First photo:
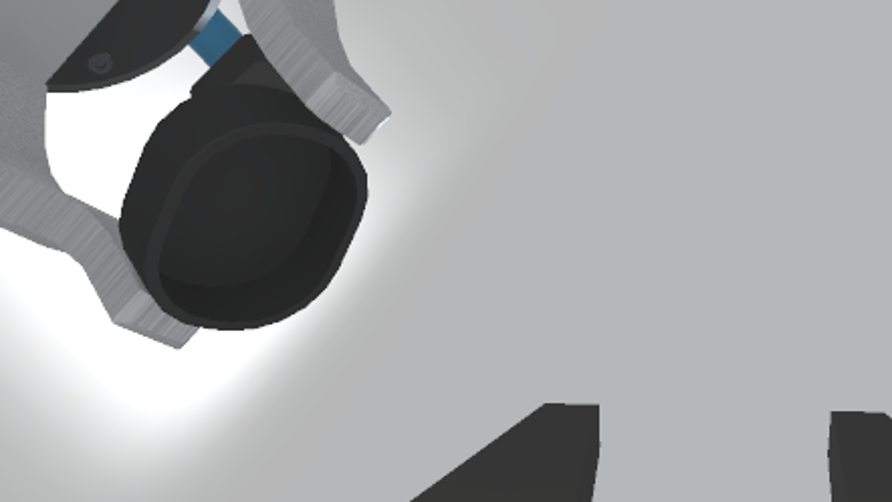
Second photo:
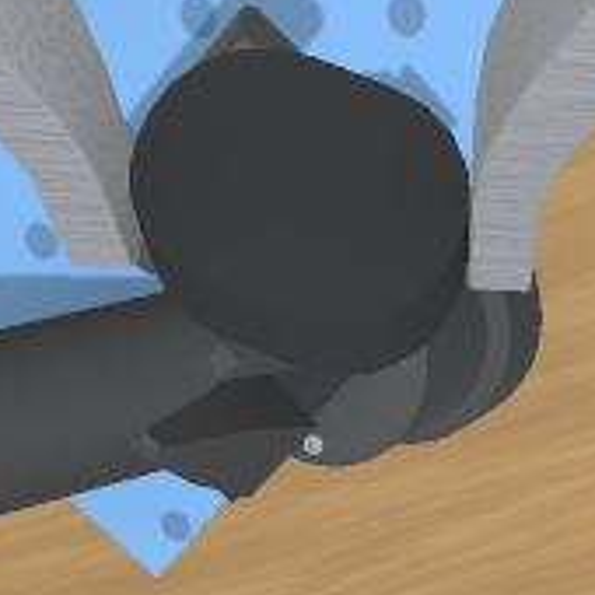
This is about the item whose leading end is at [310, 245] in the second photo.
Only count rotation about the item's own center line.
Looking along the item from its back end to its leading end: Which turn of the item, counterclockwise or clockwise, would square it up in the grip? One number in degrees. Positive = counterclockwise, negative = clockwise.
+20
